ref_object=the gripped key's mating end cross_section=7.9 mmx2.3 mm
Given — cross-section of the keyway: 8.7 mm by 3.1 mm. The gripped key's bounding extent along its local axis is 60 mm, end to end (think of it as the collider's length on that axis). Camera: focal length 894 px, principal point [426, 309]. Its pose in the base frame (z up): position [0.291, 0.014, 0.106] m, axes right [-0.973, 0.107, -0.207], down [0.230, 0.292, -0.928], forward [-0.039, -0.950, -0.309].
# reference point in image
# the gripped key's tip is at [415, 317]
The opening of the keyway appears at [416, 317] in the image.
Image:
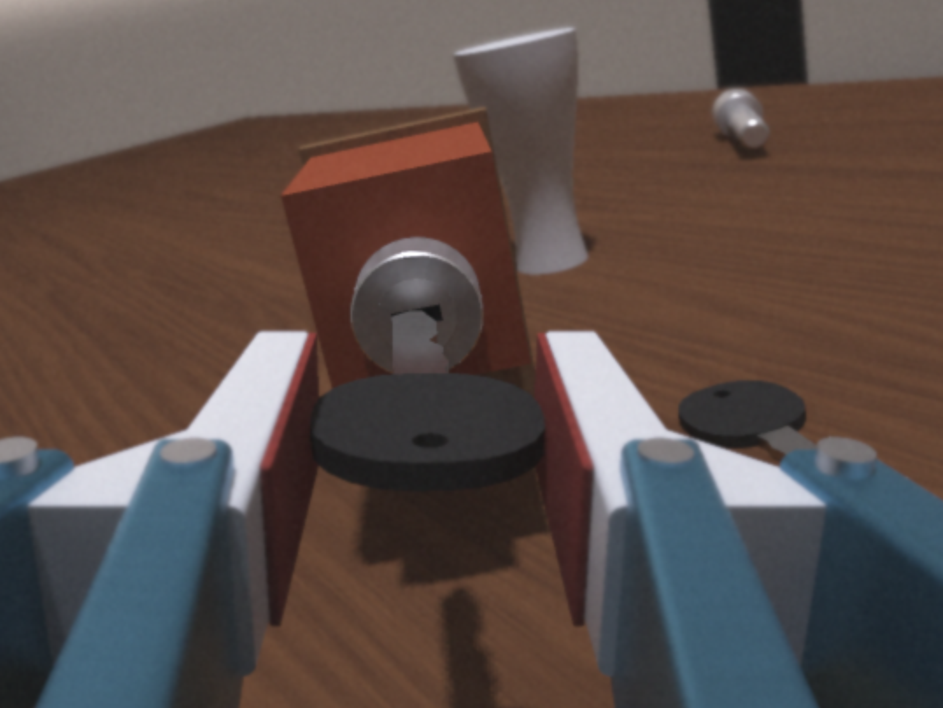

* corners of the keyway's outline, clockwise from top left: [390, 313], [439, 304], [443, 320], [394, 330]
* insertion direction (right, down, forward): [0.00, -0.32, 0.95]
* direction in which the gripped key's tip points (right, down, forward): [-0.04, -0.27, 0.96]
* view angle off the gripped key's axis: 16°
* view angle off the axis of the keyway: 19°
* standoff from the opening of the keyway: 4.0 mm
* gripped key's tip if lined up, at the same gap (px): [416, 324]
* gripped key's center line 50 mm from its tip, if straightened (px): [410, 458]
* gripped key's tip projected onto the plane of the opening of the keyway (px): [415, 310]
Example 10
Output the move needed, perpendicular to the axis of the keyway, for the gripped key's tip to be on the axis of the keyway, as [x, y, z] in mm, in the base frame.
[0.1, 0.0, -1.3]
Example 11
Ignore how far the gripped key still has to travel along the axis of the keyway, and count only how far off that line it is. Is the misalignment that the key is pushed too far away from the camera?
No
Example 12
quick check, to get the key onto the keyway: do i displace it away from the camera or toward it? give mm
away from the camera, 1.2 mm
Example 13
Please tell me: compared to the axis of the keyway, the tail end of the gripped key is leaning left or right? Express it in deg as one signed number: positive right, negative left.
2
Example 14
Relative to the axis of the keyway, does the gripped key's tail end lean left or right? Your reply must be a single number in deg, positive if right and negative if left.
2
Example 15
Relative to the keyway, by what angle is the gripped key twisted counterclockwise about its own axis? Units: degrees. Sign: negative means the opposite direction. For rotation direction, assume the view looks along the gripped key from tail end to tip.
-12
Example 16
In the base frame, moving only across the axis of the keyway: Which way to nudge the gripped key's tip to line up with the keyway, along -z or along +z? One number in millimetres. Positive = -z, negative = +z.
1.3
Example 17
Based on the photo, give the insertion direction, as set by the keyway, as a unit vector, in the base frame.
[-0.11, -0.99, 0.00]
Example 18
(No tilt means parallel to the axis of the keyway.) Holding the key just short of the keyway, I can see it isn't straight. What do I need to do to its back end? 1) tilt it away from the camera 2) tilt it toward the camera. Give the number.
1
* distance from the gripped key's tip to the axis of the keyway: 1.3 mm
